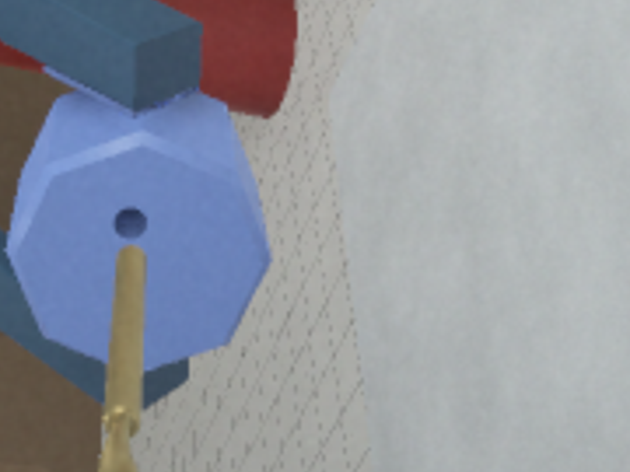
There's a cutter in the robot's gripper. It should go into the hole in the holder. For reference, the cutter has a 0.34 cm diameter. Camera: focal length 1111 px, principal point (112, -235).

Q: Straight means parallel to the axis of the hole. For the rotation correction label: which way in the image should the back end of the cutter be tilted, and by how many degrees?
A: Right, 2°

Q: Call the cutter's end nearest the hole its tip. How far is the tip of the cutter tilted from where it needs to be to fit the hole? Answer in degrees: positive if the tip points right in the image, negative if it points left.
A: +2°

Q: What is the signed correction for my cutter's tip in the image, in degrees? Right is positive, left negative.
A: -2°

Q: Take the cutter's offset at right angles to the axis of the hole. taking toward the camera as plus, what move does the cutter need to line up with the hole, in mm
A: -10.4 mm

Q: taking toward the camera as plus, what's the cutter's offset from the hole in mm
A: +10.4 mm
